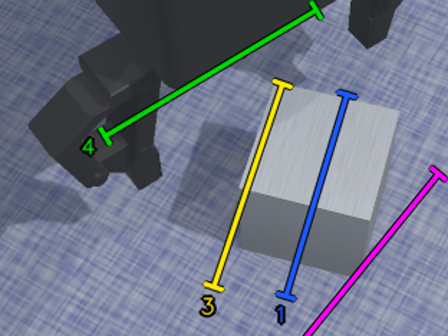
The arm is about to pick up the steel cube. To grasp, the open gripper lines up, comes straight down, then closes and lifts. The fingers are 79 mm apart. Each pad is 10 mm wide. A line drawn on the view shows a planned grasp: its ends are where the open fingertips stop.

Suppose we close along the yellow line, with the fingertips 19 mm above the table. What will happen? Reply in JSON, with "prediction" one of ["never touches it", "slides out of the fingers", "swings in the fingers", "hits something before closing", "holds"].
{"prediction": "holds"}
